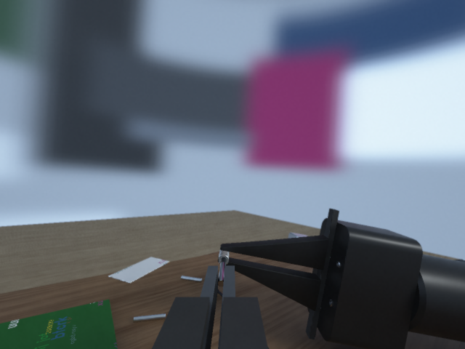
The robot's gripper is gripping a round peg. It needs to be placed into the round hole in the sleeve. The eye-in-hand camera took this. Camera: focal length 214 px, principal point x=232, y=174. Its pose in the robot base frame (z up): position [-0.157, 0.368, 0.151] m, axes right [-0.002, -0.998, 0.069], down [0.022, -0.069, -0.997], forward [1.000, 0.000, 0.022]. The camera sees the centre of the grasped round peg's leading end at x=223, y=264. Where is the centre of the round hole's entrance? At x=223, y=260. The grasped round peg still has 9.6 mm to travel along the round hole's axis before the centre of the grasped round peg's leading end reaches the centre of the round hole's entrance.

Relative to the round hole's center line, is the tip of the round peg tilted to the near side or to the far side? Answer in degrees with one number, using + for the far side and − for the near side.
0
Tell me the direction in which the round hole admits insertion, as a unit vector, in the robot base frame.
[1.00, 0.00, 0.02]
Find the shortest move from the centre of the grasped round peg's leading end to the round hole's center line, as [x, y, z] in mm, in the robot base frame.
[0.0, -0.1, 0.0]
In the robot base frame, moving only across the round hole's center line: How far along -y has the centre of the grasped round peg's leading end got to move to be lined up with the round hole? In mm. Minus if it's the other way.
0
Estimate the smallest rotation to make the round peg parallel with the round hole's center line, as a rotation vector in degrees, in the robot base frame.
[0, 0, 0]
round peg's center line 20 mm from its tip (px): x=221, y=276
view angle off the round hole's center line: 22 degrees
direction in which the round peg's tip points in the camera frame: [0.00, 0.00, 1.00]
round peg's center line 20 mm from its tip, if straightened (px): x=221, y=276
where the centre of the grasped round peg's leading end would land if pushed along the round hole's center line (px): x=223, y=260
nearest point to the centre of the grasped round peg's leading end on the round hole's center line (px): x=223, y=264
